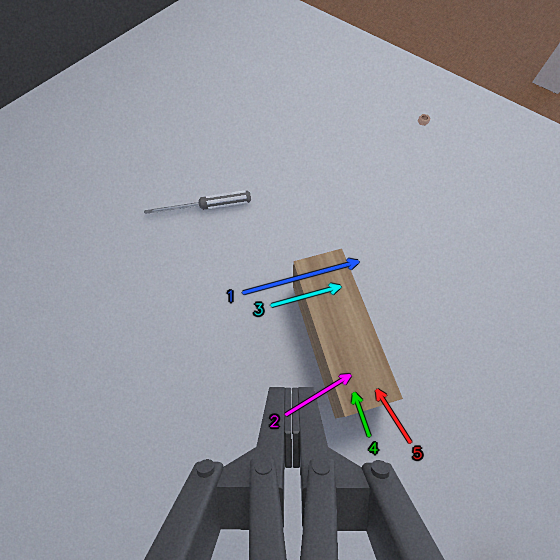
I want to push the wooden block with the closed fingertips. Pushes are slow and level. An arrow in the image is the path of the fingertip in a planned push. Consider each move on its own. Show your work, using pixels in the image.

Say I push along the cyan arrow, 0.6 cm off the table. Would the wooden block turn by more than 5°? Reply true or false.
Center of mass: (338, 333)
Path: (272, 305) to (339, 286)
Looking along the push, its line passes 5.2 cm left of the center of mass.
Pushing on the left turns it clockwise.
Answer: true

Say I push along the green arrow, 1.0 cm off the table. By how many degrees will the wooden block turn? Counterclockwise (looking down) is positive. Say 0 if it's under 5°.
Center of mass: (338, 333)
Path: (369, 435) to (354, 394)
Looking along the push, its line passes 0.1 cm left of the center of mass.
That leaves almost no lever to turn it.
Answer: 0

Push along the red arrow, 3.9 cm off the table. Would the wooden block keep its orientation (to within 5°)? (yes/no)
Center of mass: (338, 333)
Path: (410, 441) to (377, 390)
The line of the push goes through the center of mass.
That leaves almost no lever to turn it.
Answer: yes
